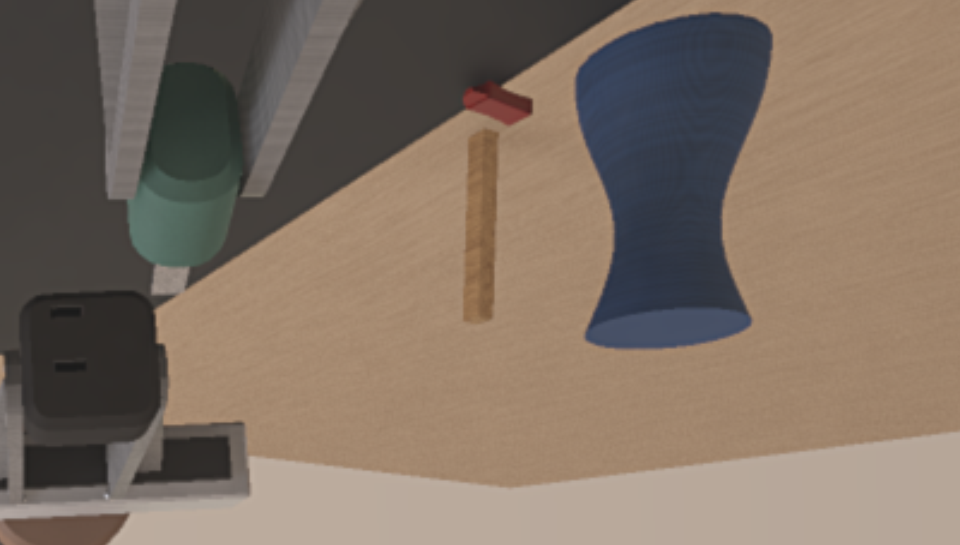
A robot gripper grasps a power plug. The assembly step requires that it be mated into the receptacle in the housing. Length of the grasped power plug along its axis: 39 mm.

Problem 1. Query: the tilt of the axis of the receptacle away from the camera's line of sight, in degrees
18°

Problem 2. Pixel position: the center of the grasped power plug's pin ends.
[165, 263]

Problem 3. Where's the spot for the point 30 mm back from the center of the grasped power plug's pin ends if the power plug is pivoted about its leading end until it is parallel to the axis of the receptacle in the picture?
[192, 192]

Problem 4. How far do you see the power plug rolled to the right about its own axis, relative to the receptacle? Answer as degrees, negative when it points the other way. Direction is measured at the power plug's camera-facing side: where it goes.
-2

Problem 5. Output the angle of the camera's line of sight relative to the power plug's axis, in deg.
35°

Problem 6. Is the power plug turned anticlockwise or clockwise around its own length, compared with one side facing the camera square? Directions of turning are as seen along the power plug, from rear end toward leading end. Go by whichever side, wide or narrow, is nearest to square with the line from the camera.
anticlockwise

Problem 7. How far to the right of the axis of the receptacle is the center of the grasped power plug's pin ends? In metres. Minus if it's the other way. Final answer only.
0.016

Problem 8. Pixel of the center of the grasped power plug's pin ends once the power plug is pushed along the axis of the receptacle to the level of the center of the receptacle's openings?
[147, 310]

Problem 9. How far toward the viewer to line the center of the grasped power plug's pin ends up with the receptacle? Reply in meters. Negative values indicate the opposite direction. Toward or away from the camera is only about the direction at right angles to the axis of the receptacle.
0.011

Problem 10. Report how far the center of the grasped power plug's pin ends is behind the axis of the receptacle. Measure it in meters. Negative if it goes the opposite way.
0.011

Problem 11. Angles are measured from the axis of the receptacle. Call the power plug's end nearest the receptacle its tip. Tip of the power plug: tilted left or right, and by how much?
Right by 6°

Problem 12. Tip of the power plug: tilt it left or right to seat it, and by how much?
Left by 6°

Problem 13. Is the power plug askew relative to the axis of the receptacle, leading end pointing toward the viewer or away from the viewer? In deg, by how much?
toward, 11°

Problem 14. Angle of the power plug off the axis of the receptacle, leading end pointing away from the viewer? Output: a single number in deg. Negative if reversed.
-11

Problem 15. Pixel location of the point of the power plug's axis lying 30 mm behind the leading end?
[182, 159]

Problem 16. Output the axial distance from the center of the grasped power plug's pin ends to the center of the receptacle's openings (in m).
0.026 m
